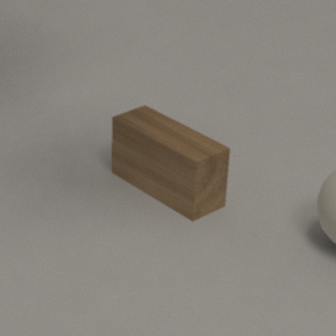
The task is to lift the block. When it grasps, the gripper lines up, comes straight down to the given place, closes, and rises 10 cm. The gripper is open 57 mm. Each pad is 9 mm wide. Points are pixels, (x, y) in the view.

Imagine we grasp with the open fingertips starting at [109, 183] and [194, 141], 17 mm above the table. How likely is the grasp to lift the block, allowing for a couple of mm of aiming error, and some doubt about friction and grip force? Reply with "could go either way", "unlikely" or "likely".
likely
